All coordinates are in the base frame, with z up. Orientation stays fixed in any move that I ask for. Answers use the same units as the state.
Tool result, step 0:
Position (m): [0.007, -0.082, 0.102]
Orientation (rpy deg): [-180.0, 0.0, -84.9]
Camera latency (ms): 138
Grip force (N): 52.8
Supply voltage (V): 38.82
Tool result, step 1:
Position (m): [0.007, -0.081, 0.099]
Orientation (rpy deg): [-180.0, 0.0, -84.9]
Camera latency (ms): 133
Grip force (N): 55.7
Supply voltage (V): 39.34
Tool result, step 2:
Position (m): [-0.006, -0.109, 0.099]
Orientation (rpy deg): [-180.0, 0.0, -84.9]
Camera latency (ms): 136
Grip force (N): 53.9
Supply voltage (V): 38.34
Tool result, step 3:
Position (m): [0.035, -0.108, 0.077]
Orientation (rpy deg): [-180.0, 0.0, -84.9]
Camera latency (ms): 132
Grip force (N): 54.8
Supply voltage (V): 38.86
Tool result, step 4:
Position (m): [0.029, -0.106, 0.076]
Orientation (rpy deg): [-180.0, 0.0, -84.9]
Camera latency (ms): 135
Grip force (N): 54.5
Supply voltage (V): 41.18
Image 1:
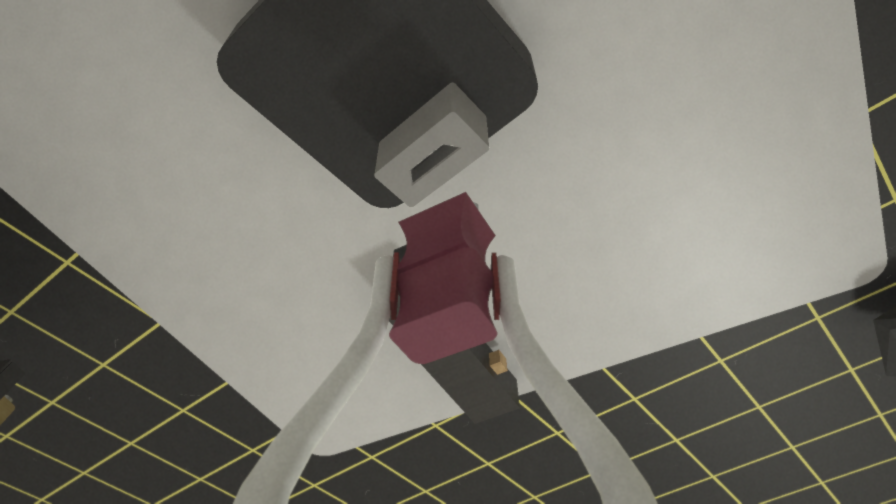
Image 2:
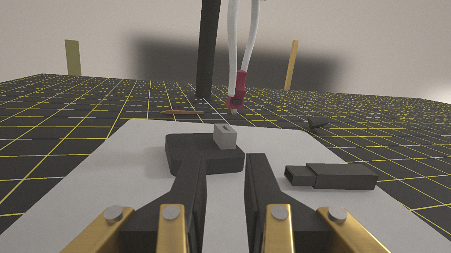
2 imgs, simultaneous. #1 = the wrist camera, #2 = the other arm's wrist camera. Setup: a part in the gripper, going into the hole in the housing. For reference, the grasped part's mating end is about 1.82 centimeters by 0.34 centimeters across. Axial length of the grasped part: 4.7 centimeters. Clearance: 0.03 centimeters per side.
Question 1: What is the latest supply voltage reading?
41.18 V

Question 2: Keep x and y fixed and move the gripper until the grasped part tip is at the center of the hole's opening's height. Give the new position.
[0.029, -0.106, 0.059]
